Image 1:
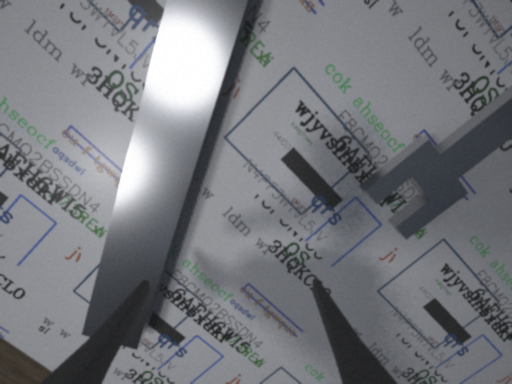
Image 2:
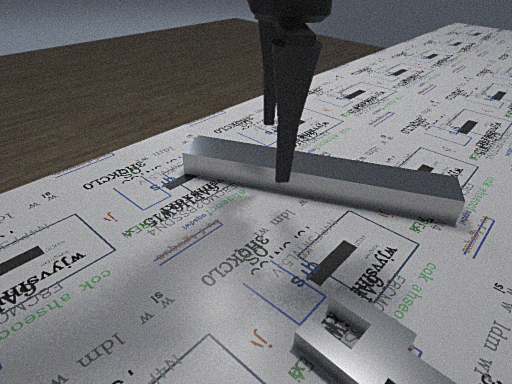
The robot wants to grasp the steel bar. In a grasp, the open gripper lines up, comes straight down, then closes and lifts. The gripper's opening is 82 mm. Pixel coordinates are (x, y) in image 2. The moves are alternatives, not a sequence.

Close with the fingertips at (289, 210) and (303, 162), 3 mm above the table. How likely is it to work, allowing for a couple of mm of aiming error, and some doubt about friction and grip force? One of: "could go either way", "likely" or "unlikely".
could go either way

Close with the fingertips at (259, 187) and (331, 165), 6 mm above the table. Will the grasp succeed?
No.
